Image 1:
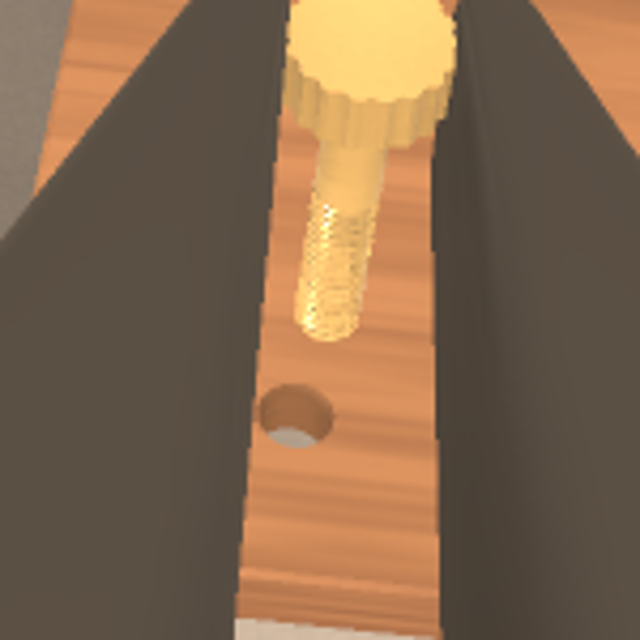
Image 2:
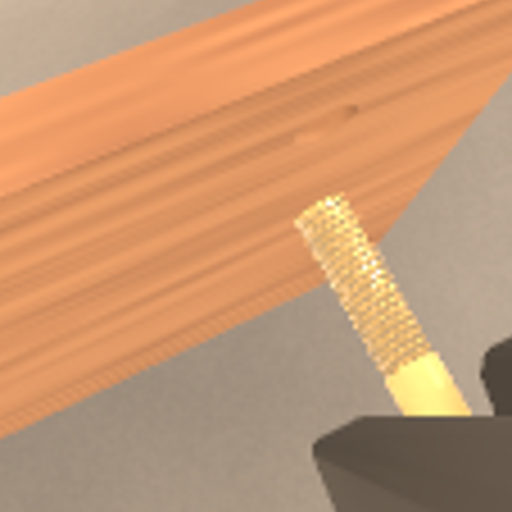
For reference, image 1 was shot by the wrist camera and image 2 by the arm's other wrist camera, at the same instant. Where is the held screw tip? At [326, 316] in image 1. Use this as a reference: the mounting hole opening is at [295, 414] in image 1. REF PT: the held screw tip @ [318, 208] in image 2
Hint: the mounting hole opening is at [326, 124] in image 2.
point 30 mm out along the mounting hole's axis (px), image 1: [348, 79]
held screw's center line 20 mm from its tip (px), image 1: [362, 96]
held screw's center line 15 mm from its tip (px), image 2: [431, 403]
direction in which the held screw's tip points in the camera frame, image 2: [-0.50, -0.85, 0.14]
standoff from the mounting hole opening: 3.5 mm
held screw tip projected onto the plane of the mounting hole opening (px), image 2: [292, 163]
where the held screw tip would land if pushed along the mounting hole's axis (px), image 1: [320, 351]
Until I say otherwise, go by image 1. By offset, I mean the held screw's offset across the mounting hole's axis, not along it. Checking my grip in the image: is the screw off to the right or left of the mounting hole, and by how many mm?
Right, 0.9 mm
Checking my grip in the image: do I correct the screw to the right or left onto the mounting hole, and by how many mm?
Left, 0.9 mm
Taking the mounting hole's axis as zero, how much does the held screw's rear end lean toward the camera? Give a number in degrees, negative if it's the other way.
0
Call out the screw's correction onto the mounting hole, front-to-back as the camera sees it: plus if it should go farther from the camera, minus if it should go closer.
-5.0 mm
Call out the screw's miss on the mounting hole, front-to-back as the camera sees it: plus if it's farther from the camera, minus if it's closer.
+5.0 mm
